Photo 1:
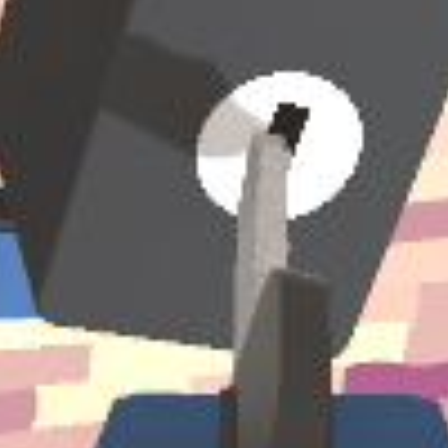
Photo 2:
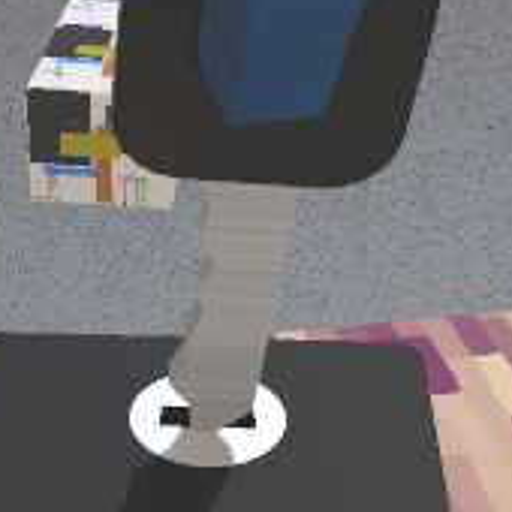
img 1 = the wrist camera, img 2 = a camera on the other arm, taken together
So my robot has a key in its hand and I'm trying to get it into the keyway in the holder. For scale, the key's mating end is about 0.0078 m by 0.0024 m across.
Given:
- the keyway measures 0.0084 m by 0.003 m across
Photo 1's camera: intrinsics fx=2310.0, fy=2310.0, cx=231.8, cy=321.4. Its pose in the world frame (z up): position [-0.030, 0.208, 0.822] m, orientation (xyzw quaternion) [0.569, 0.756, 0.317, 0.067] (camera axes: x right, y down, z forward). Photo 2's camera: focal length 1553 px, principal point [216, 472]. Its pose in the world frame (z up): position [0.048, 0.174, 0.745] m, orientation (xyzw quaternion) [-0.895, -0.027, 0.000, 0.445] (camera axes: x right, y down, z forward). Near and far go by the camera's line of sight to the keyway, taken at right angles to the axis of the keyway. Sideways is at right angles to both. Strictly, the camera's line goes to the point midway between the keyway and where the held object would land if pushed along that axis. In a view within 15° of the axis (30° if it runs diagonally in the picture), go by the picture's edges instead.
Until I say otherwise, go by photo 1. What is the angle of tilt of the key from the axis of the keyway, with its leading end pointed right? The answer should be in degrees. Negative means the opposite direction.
13

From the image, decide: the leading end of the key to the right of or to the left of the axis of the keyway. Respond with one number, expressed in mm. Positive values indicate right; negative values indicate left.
-1

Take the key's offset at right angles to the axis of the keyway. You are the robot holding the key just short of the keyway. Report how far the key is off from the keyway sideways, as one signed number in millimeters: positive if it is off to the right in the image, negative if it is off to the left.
-1 mm

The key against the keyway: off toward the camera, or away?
toward the camera
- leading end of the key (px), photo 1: [265, 145]
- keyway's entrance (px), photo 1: [279, 148]
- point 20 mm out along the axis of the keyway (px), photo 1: [342, 281]
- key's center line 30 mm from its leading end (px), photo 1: [263, 369]
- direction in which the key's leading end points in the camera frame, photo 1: [0.02, -0.59, 0.81]
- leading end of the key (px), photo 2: [202, 420]
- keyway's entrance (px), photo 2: [207, 417]
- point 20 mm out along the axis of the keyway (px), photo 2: [214, 218]
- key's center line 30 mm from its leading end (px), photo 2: [250, 154]
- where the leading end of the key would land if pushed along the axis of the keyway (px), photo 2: [202, 428]
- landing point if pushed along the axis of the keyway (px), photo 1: [263, 140]

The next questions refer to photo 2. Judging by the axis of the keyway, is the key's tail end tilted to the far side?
no

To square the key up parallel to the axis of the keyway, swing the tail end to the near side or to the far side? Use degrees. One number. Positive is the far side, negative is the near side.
13

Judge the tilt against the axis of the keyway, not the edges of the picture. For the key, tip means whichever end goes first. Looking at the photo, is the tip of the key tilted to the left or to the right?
To the left.

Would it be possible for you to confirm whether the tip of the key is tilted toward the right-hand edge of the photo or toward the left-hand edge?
It is tilted toward the left-hand edge.
